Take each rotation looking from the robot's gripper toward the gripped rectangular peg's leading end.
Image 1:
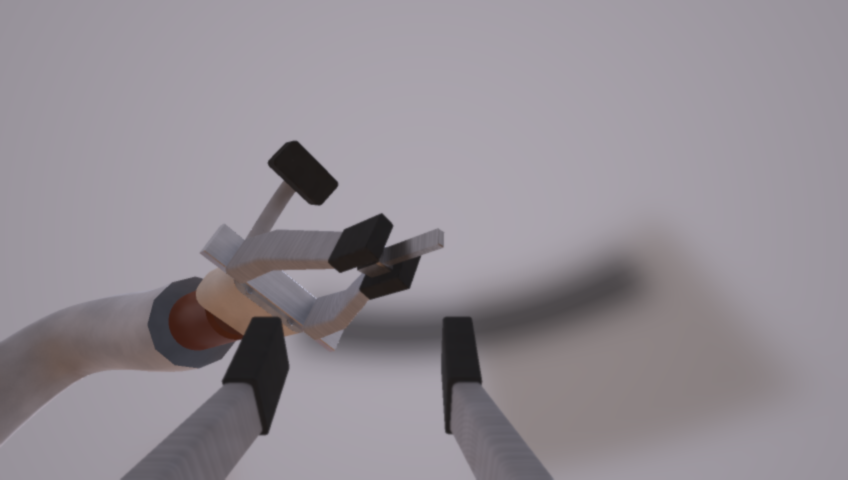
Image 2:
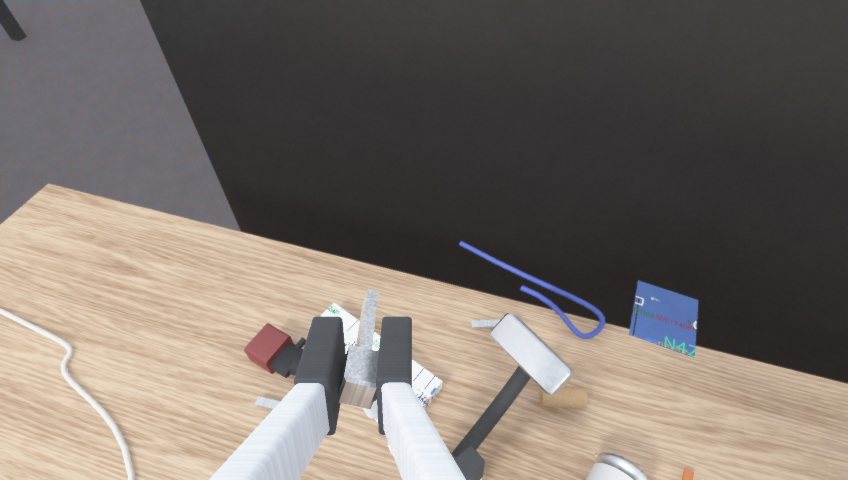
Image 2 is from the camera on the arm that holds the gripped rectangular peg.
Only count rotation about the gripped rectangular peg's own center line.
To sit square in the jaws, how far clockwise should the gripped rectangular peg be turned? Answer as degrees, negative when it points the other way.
-18
